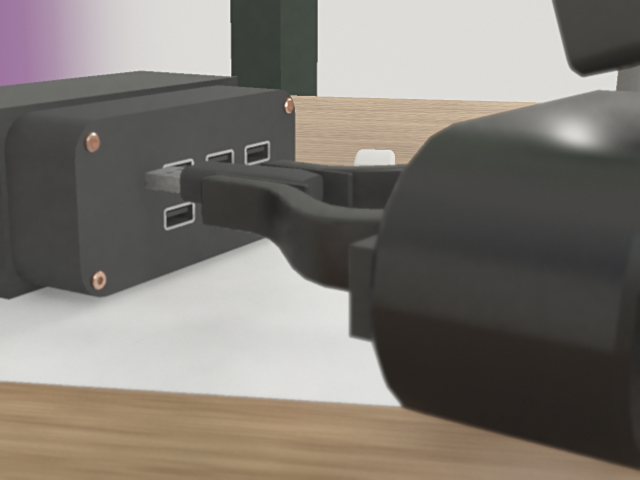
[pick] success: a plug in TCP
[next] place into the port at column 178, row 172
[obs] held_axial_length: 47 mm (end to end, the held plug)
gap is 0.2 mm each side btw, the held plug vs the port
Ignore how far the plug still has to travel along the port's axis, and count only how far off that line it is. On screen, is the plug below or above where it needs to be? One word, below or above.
below
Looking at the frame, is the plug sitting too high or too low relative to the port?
Too low
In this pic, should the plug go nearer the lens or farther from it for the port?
Farther
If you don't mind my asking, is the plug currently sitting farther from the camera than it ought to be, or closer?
closer
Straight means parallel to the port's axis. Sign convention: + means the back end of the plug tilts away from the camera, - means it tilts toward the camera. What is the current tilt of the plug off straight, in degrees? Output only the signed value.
+4
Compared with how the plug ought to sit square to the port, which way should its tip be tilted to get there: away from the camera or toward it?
Away from the camera
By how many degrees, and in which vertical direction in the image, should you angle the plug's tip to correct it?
2° up
